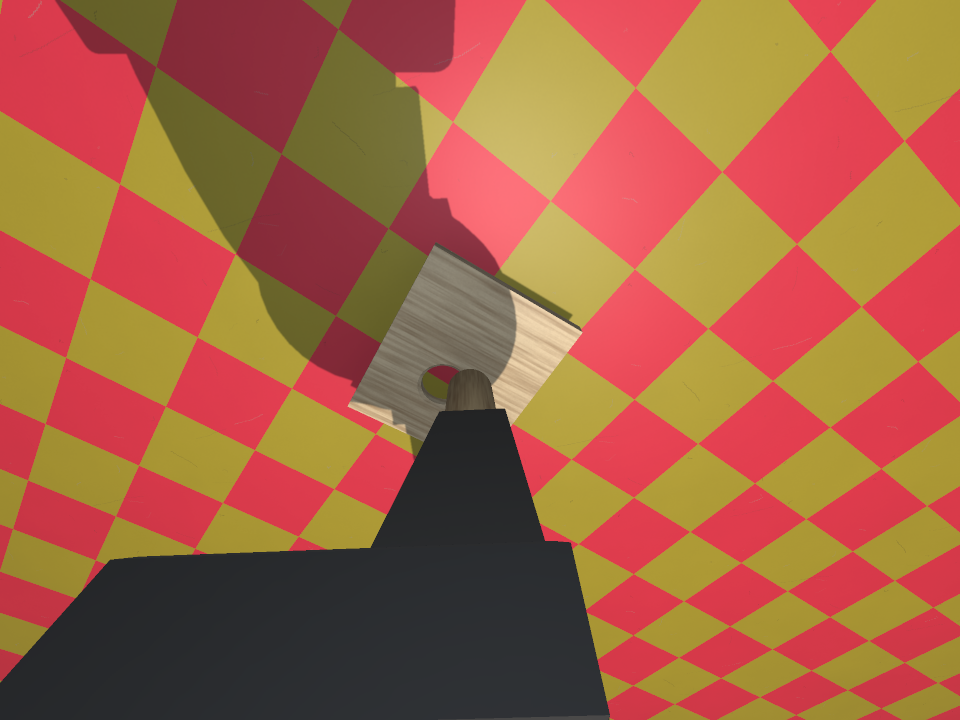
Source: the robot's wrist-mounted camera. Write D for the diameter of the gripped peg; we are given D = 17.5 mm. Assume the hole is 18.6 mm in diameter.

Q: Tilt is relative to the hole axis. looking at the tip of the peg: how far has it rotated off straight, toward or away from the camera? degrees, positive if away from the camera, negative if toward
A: +13°
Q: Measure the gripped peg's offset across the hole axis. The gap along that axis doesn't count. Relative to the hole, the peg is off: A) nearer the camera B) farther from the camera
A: A
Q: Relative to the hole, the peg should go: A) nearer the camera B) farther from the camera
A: B
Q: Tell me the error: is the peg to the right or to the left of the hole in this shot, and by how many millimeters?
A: To the right, 10.8 millimeters
